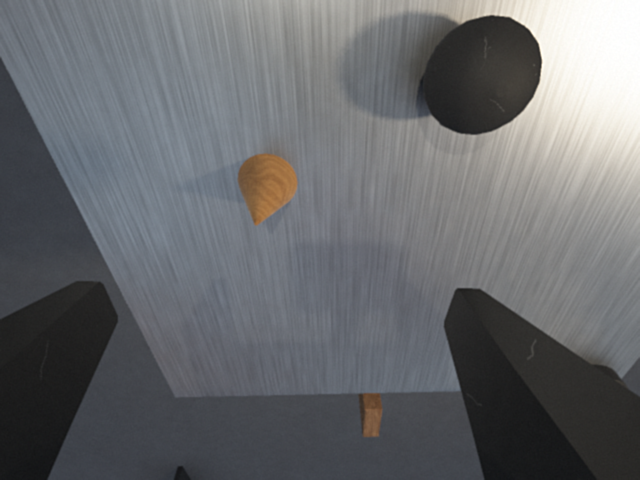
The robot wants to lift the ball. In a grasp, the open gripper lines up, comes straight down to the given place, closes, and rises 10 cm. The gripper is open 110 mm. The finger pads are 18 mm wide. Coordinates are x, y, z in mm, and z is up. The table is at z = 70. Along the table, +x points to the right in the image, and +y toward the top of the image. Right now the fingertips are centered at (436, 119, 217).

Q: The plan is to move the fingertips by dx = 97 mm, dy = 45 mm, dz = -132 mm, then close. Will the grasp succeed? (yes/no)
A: yes
